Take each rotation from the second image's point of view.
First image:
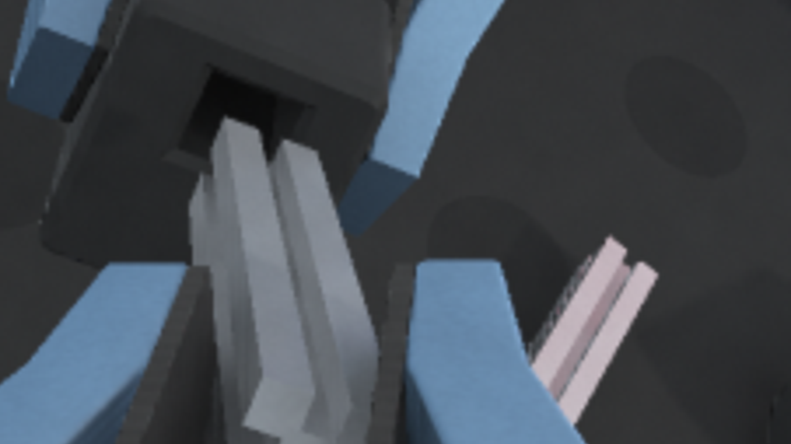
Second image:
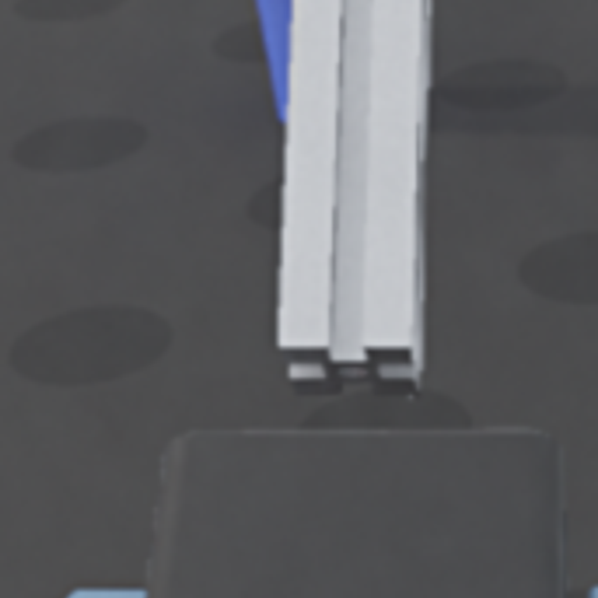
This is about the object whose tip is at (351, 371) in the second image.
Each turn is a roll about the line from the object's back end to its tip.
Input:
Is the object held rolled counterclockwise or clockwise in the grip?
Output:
counterclockwise

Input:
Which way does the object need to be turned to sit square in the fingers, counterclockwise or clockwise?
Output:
clockwise
